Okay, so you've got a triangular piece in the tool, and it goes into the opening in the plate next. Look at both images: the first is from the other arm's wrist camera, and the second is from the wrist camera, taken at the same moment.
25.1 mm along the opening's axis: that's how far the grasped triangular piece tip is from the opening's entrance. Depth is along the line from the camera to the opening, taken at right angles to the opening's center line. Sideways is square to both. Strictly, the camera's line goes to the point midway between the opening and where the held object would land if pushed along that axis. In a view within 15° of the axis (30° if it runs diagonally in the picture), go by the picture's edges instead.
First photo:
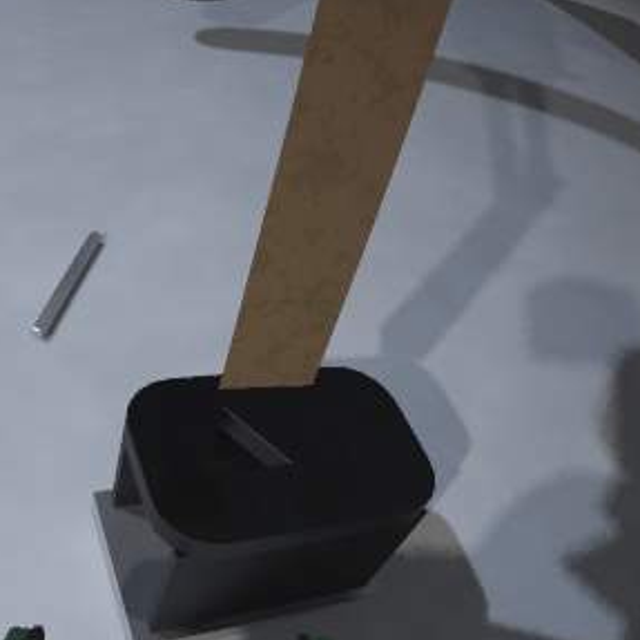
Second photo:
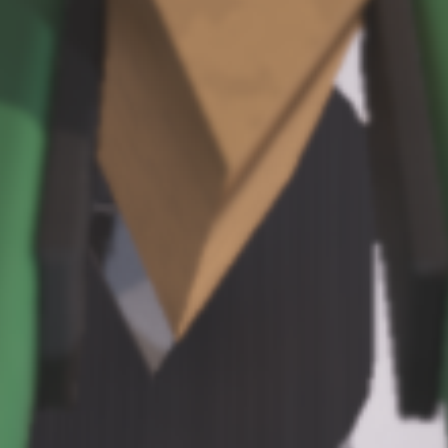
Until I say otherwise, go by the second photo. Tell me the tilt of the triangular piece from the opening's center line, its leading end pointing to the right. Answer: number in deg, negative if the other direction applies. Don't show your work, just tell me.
-1.1
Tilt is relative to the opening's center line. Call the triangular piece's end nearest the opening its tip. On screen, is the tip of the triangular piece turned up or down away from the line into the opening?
up
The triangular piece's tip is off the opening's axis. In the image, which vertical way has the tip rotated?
Up
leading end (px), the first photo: (258, 366)
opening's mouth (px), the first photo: (240, 447)
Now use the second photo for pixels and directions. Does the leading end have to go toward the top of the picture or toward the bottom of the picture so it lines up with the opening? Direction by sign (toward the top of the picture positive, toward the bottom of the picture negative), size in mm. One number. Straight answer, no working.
+1
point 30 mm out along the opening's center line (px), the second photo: (158, 208)
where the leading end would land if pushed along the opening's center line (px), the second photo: (184, 265)
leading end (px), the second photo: (187, 223)
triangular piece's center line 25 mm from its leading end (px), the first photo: (290, 261)
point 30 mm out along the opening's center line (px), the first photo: (279, 350)
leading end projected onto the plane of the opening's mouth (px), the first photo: (228, 446)
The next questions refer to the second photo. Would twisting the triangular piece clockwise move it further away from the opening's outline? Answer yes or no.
Yes
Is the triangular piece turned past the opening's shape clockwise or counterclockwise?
clockwise
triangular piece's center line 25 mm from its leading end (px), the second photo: (196, 185)
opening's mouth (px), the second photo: (158, 259)
